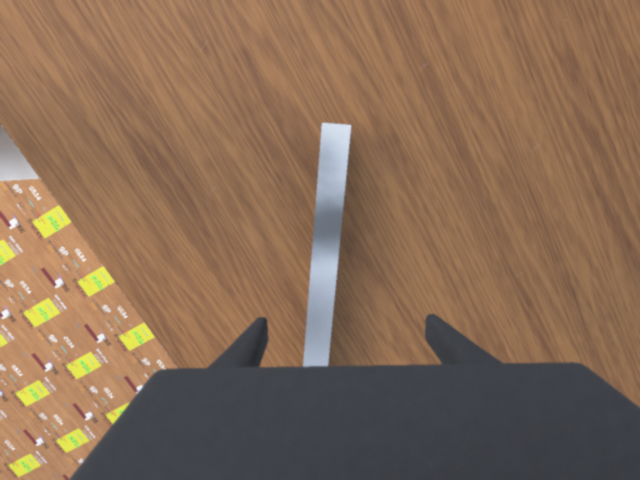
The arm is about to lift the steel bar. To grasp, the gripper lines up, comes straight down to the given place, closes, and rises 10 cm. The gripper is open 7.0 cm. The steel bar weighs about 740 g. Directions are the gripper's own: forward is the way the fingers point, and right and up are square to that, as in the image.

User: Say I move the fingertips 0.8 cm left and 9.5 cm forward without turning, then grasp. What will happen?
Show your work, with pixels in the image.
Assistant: Open fingertips: [276, 266] and [374, 265]
Their height above the table: 1.6 cm
Way in: clear.
The fingers overlap it by 1.0 cm from their tips.
Width at the pads: 1.8 cm
Once gripped, the pads press on it about 5° from head-on.
Weight: about 740 g
Center of mass: [323, 266], 0.2 cm horizontally from the middle of where it's gripped
The pads can hold that.
Answer: It's held firmly, and lifts cleanly.

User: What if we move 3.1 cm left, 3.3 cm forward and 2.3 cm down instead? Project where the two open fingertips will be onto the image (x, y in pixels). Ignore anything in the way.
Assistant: [223, 340] and [349, 338]

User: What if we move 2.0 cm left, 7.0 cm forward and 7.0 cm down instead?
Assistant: [259, 375] and [361, 373]
